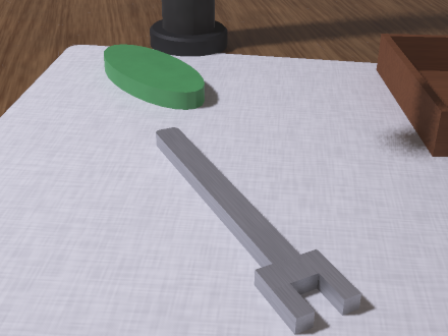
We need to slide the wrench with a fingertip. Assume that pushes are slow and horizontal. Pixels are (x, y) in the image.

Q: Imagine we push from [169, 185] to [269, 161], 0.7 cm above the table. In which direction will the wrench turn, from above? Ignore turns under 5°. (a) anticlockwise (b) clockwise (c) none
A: b

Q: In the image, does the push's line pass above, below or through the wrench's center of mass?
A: Above it

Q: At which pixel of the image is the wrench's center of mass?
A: [238, 214]
